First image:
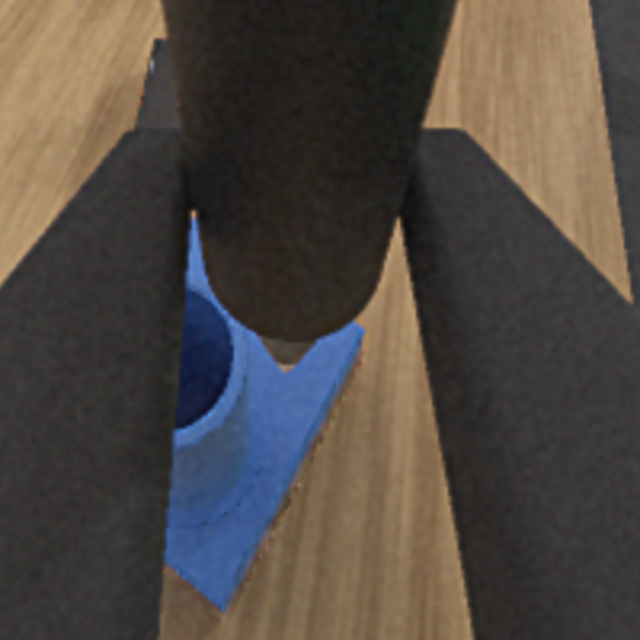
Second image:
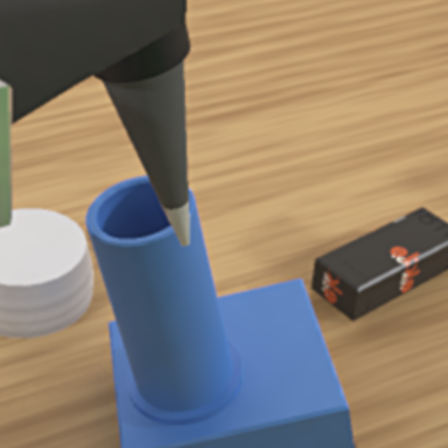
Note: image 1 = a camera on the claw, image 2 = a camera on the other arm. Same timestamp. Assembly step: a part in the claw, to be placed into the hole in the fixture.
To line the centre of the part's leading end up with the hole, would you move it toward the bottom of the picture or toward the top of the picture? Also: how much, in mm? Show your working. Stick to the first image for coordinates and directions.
Leading end at (286,365), hole at (165,354)
Gap along the axis ≈ 0.2 mm
Pushed straight in, it lands at (286,365)
Its miss has a component of 11.5 px toward the bottom of the picture
Scale that way ≈ 8.77 px/mm
Offset = 11.5 / 8.77 = 1.3 mm
=> 1.3 mm up
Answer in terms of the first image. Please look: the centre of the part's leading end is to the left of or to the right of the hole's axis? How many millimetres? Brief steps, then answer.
Leading end at (286,365), hole at (165,354)
Gap along the axis ≈ 0.2 mm
Pushed straight in, it lands at (286,365)
Its miss has a component of 120.6 px right
Scale that way ≈ 8.04 px/mm
Offset = 120.6 / 8.04 = 15.0 mm
=> 15.0 mm right
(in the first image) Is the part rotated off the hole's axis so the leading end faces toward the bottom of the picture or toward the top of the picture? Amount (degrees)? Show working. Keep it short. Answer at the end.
Leading end at (286,365)
50 mm back along its center line: (295,185)
If it were straight, that would be at (299,185)
The difference has a component of 0.9 px toward the top of the picture
At about 12.1 px/mm, that's 0.9 / 12.1 = 0.1 mm
Its back end leans asin(0.1 / 50) = 0° that way
=> 0°
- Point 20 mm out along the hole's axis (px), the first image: (149,299)
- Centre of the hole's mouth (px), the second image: (139,207)
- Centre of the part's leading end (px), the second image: (185,243)
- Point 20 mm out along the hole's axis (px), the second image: (115,119)
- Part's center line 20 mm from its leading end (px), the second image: (162,150)
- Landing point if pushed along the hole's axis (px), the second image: (185,243)
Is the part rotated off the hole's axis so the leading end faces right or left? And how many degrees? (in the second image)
0°
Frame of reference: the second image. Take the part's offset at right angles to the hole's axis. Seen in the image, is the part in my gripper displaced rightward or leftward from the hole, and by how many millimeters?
Rightward, 6.5 mm
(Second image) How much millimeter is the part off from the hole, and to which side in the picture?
6.5 mm to the right
